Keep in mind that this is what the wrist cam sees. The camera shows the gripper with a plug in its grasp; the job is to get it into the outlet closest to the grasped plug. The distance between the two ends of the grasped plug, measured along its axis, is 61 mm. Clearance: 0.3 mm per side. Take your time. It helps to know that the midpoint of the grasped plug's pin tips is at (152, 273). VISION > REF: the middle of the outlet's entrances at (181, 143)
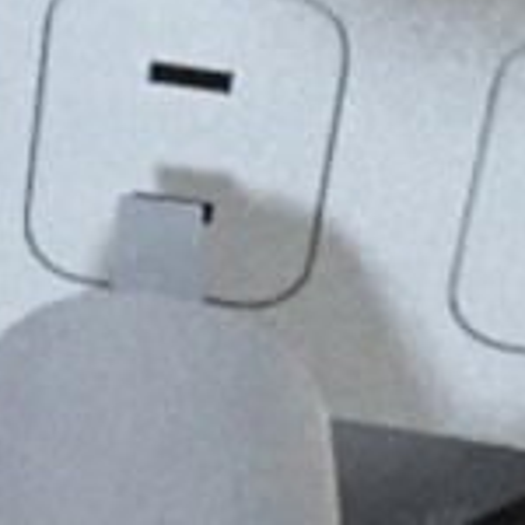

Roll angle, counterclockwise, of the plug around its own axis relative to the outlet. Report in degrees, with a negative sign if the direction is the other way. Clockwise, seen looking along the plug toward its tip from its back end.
+1
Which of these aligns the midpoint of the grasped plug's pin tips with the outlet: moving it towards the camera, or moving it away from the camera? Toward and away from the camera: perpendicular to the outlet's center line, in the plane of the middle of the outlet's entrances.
Towards
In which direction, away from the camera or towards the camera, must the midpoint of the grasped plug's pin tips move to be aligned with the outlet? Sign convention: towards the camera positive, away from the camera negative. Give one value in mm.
+4.2
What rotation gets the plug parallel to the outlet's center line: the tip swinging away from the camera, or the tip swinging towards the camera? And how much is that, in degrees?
0°
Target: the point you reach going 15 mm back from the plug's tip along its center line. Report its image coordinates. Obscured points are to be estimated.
(145, 416)
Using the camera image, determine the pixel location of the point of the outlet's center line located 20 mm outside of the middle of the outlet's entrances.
(177, 304)
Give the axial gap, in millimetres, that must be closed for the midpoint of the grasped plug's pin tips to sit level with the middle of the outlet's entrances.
11.5 mm
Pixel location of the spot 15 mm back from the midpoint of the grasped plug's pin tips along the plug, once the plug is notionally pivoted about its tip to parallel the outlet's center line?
(145, 416)
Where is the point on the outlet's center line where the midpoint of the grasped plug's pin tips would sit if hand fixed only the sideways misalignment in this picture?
(179, 229)
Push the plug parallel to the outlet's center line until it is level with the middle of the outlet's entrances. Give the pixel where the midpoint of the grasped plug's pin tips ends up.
(156, 185)
